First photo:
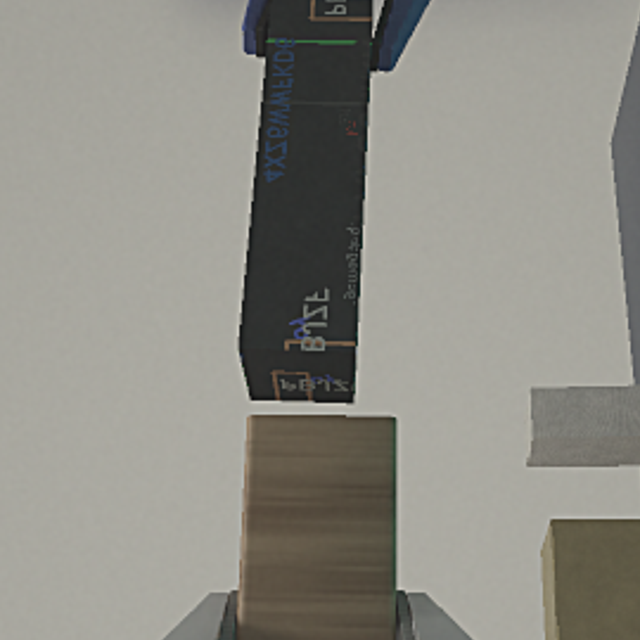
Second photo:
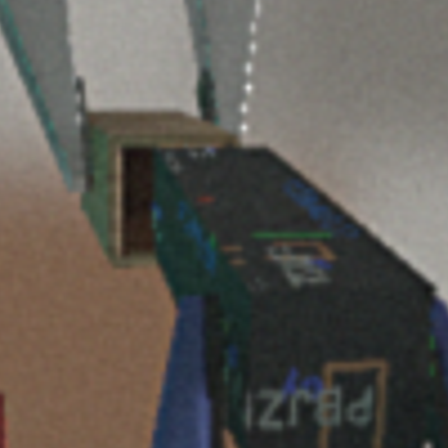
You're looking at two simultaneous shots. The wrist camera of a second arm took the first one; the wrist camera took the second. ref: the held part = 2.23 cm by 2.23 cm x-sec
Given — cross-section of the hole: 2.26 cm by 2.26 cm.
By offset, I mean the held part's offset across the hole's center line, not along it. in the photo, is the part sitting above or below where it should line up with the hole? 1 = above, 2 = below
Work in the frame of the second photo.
1

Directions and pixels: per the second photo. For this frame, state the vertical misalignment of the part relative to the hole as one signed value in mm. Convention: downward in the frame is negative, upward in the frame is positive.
+2 mm

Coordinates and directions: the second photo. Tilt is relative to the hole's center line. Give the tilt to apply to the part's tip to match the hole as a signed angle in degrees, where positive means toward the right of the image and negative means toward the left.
-1.6°

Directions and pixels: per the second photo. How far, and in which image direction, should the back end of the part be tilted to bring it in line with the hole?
1.6° to the right

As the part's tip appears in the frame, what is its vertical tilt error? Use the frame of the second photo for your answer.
Tip tilted up
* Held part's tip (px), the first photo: (299, 377)
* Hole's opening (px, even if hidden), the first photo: (323, 440)
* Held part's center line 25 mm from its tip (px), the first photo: (306, 270)
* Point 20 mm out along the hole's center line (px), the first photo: (326, 348)
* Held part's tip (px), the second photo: (210, 200)
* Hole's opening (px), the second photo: (174, 200)
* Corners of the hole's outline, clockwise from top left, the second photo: (120, 147), (228, 145), (227, 252), (121, 255)
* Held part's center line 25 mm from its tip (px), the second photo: (231, 229)
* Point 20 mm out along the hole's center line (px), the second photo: (190, 214)
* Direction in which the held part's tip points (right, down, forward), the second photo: [-0.13, -0.26, 0.96]
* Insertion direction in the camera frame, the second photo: [-0.15, -0.19, 0.97]
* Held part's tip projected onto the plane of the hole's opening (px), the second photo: (199, 192)
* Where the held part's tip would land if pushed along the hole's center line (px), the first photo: (297, 437)

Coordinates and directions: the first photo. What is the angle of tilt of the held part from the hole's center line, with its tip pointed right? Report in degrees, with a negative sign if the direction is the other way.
-1.8
